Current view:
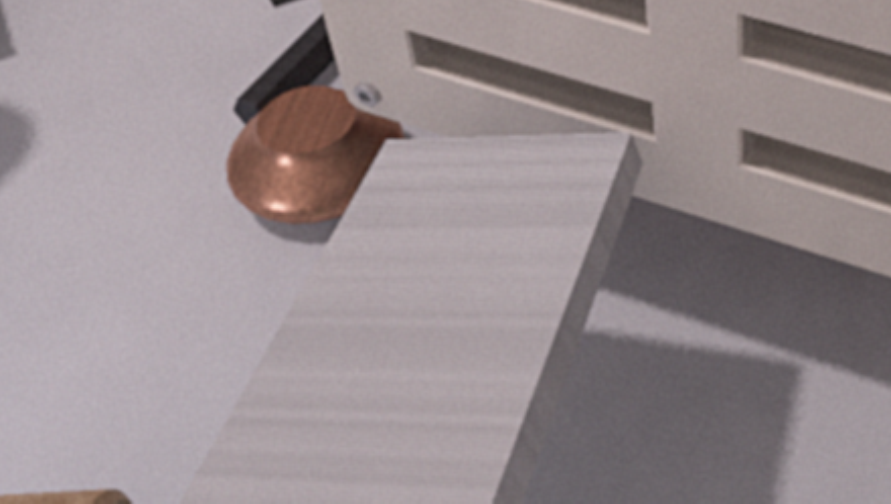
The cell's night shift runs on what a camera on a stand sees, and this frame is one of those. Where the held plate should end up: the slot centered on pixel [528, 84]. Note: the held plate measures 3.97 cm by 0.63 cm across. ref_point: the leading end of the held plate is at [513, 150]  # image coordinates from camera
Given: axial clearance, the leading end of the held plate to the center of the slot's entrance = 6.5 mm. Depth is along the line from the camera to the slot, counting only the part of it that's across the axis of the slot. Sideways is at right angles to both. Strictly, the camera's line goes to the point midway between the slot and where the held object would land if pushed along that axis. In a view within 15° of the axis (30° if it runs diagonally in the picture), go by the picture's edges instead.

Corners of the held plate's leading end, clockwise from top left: [387, 138], [631, 131], [643, 162], [403, 168]
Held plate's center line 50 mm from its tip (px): [375, 446]
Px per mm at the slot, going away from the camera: 4.1
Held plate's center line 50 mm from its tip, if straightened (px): [304, 427]
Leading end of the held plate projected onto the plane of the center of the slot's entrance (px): [535, 121]

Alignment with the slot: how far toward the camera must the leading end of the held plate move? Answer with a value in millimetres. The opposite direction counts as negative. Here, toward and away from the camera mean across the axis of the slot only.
6.4

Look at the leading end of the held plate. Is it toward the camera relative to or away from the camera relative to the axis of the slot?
Away

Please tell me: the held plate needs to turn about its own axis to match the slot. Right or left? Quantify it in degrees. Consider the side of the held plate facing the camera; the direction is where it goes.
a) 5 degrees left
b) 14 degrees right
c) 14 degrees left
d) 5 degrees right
b

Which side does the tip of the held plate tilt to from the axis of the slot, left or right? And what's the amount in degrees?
Left, 9 degrees

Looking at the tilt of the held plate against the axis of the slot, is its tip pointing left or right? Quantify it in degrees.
Left, 9 degrees

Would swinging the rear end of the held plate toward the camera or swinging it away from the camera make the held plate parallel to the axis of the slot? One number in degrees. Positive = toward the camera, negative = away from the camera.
-6

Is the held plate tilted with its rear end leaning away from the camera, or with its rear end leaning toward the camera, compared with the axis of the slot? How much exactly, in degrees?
Toward, 6 degrees

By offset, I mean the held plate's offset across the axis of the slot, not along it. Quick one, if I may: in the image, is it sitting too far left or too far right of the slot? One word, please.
right
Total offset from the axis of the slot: 7.6 mm
